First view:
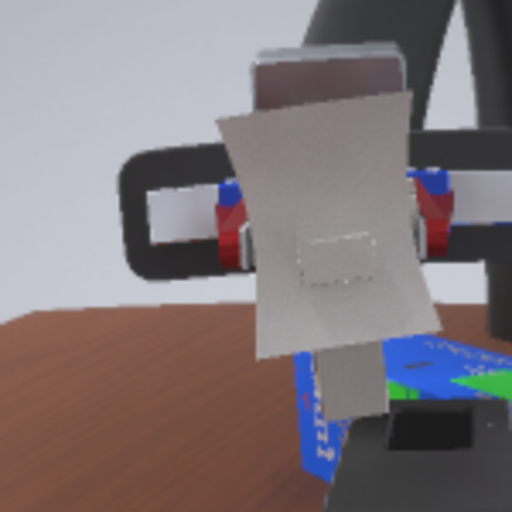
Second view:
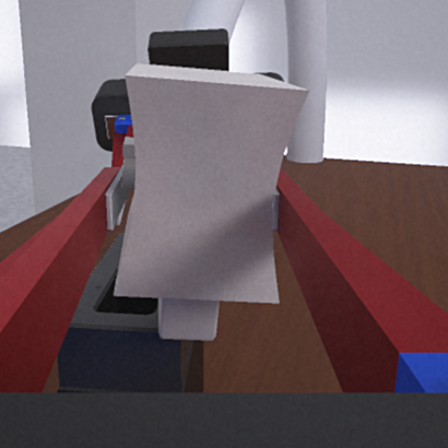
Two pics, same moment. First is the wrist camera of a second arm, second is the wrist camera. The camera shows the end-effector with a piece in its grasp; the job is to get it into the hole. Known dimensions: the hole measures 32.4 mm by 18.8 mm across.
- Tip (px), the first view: [352, 402]
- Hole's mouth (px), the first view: [431, 426]
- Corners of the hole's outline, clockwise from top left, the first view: [394, 408], [471, 406], [473, 448], [386, 449]
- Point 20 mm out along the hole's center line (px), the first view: [429, 342]
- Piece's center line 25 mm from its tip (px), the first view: [338, 304]
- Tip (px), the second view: [184, 313]
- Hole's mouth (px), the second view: [134, 288]
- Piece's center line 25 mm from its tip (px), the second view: [191, 238]
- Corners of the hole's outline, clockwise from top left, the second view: [119, 267], [168, 269], [152, 313], [94, 310]
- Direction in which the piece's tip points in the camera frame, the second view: [-0.09, 0.97, 0.25]
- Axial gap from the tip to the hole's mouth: 1.4 mm
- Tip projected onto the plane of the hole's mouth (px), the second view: [184, 317]
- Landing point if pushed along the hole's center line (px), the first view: [352, 407]

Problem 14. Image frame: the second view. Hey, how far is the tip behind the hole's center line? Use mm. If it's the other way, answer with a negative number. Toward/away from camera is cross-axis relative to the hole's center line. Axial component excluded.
-20.6

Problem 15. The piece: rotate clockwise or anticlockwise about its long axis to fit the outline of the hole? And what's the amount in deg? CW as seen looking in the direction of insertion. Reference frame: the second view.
10 degrees clockwise

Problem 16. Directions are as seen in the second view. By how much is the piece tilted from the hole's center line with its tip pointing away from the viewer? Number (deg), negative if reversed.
1

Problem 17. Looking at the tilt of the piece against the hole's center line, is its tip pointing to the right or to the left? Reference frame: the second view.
Left

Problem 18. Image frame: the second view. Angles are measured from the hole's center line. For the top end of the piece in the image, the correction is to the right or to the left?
left

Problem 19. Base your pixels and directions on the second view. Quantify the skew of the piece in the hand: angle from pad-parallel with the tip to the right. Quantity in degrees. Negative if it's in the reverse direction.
-5

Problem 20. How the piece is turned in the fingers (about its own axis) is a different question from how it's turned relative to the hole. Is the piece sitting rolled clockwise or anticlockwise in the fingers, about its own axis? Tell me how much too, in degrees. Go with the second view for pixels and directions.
4 degrees anticlockwise

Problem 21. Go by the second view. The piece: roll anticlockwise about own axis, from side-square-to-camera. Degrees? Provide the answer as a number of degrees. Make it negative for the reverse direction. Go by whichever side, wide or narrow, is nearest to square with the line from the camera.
6

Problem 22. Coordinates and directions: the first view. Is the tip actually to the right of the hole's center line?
No

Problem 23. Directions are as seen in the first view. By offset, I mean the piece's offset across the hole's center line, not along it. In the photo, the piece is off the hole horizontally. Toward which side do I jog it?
The right side
